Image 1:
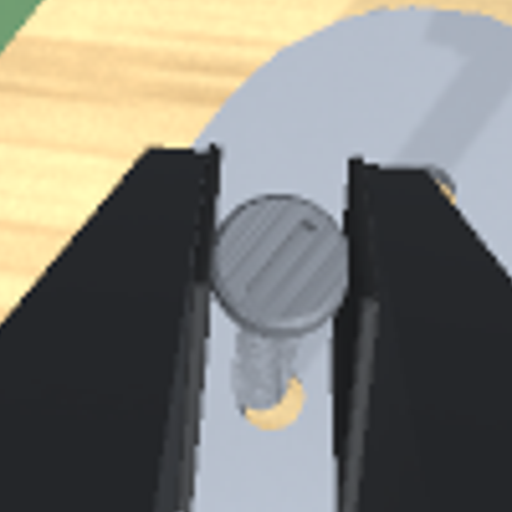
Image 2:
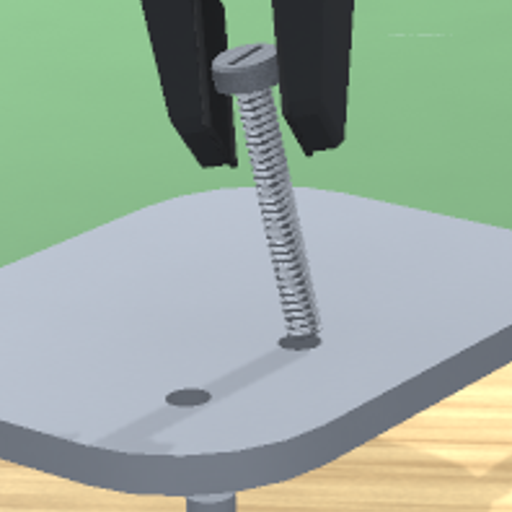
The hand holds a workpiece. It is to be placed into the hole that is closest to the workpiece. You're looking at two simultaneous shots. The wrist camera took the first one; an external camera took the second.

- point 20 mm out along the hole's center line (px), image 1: [232, 345]
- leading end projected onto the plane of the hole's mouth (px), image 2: [305, 343]
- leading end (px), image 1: [259, 384]
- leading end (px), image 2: [304, 331]

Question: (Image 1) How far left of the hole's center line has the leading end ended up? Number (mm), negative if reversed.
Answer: 0.5
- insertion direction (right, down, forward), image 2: [0.02, 0.95, 0.30]
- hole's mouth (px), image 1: [270, 396]
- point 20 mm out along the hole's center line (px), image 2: [293, 164]
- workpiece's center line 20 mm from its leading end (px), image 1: [271, 313]
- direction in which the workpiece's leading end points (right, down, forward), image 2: [0.17, 0.92, 0.36]
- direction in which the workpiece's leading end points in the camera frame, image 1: [0.10, 0.39, 0.92]
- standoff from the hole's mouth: 1.4 mm
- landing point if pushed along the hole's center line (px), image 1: [262, 387]
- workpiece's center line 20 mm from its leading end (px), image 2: [268, 160]

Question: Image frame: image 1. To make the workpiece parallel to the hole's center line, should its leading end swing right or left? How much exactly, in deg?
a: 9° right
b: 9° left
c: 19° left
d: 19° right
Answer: a

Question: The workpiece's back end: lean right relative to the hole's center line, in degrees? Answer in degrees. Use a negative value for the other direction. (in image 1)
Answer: 9
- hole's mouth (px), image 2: [300, 341]

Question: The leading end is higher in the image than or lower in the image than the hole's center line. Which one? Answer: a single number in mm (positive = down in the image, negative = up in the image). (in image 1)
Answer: -0.6

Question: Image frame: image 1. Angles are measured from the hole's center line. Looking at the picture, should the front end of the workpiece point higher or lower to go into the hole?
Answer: higher

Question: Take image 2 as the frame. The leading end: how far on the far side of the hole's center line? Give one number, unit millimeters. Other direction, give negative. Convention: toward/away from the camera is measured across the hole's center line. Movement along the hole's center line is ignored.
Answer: -0.6

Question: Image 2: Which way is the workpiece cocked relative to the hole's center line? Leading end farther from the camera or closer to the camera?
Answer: farther
